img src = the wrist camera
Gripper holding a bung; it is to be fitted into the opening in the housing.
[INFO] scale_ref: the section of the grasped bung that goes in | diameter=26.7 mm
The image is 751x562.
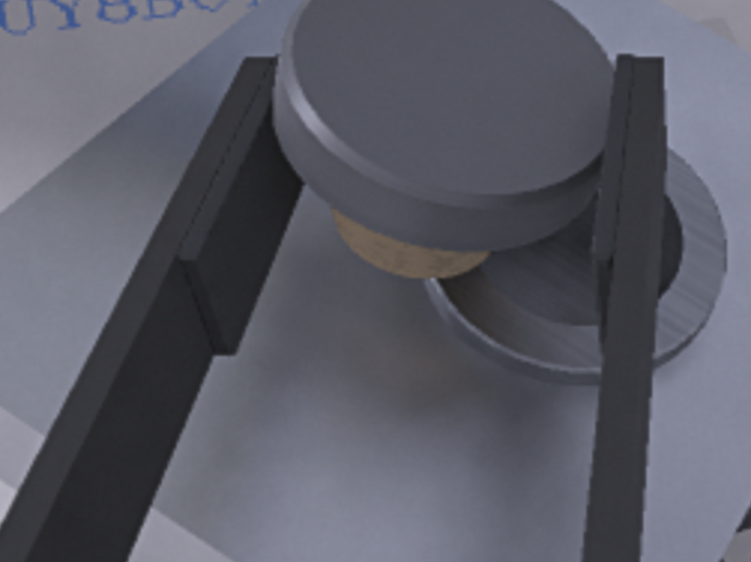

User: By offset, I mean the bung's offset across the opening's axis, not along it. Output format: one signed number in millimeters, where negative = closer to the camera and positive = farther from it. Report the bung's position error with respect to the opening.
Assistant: -3.7
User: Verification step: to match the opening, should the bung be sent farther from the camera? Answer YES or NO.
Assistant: YES
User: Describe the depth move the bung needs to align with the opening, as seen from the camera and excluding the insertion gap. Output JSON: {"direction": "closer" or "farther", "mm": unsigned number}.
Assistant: {"direction": "farther", "mm": 3.7}
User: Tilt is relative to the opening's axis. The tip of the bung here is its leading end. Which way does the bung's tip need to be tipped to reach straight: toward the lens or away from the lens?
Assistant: Away from the lens, by 7°.
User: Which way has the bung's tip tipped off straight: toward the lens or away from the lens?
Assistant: Toward the lens, by 7°.
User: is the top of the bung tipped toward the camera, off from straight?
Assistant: no
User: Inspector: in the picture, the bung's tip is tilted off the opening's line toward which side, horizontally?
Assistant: Left
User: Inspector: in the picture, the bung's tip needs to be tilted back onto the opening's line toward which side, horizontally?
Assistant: Right
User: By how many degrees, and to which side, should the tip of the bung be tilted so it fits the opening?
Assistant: 6° to the right
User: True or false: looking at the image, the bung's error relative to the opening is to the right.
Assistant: False
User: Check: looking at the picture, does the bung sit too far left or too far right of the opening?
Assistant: Too far left
